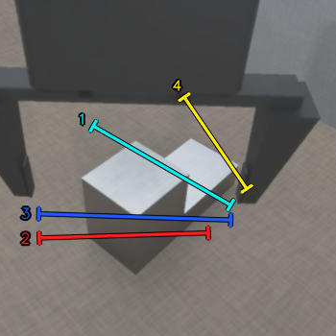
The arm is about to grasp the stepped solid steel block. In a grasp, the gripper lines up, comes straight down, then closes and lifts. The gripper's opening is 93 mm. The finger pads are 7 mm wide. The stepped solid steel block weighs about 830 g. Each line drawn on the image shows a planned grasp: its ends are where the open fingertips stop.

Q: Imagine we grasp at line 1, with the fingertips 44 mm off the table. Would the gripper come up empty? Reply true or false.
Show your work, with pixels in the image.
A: Open fingertips: [93, 126] and [230, 205]
Way in: clear.
The fingers overlap it by 4 mm from their tips.
Width at the pads: 37 mm
Once gripped, the pads press on it head-on.
Weight: about 830 g
Center of mass: [154, 198], 3 mm horizontally from the middle of where it's gripped
The pads can hold that.
Answer: false
